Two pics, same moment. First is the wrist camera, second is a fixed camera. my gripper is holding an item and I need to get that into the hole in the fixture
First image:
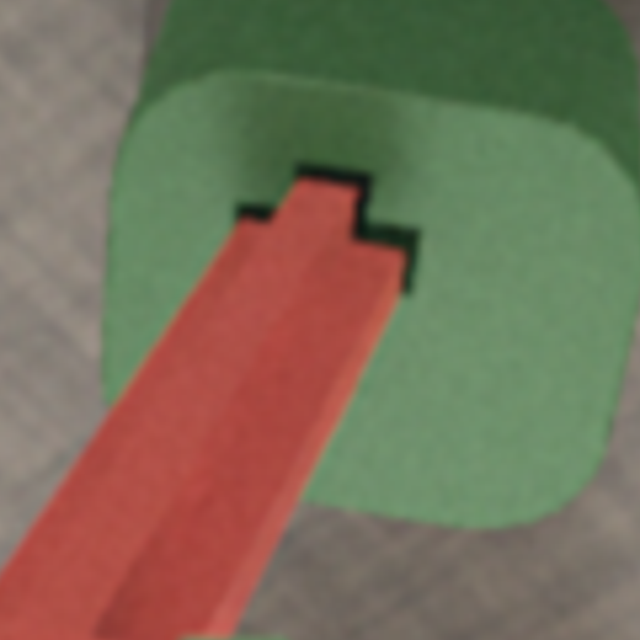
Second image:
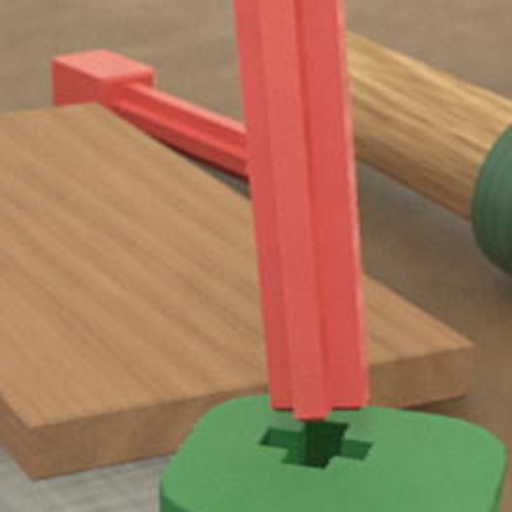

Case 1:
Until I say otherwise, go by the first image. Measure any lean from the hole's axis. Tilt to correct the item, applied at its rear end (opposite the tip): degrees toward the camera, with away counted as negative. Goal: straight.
-4°
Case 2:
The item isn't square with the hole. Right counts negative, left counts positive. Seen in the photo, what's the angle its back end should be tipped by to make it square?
-9°
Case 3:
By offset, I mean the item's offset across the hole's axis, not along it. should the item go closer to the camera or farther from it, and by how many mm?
farther from the camera, 1.7 mm
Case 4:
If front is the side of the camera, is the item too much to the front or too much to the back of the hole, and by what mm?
Too much to the front, 1.7 mm.
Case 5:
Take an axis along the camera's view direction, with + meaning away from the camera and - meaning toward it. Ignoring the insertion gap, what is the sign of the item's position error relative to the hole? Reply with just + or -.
-
